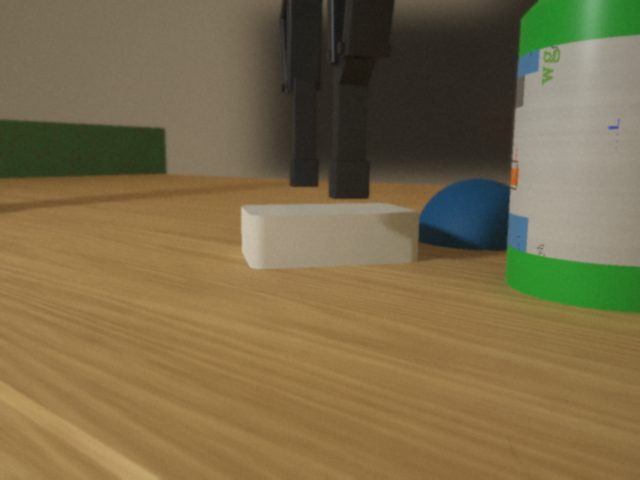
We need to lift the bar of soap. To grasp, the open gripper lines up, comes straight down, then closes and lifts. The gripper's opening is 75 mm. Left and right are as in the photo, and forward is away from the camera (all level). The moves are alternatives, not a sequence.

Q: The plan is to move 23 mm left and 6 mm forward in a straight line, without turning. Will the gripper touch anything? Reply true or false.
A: false

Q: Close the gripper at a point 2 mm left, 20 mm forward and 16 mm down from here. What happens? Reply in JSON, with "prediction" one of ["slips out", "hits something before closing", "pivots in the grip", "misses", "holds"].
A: {"prediction": "hits something before closing"}

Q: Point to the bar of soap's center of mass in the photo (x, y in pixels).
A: (326, 232)

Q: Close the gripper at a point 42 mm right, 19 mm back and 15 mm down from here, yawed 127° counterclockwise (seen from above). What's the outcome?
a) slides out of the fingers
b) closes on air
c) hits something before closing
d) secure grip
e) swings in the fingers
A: a

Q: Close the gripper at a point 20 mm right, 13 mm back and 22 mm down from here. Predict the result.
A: A finger hits the bar of soap on the way in.

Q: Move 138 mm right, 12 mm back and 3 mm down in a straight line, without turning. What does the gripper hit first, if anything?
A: The bottle

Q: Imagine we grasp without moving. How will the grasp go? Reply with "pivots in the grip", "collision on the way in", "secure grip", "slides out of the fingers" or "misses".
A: misses

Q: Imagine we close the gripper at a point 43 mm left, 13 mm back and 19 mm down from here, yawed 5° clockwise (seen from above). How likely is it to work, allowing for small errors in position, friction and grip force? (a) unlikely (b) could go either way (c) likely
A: a
